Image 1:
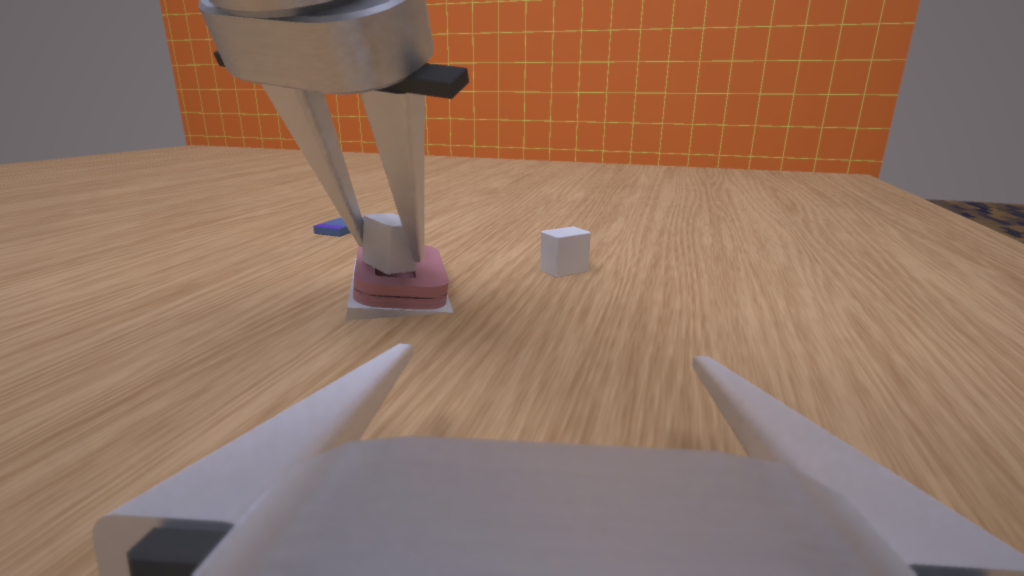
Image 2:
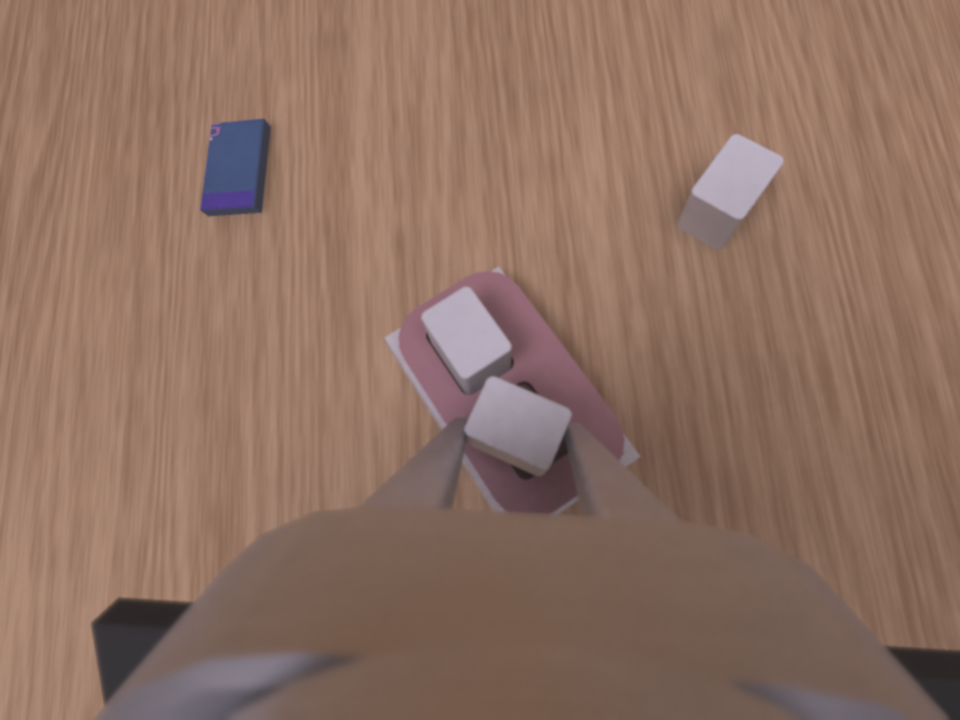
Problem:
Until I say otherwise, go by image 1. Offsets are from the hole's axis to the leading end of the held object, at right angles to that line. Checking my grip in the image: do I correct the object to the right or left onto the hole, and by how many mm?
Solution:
Right, 3.4 mm
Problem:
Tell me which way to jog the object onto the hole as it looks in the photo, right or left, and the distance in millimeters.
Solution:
Right, 3.4 millimeters
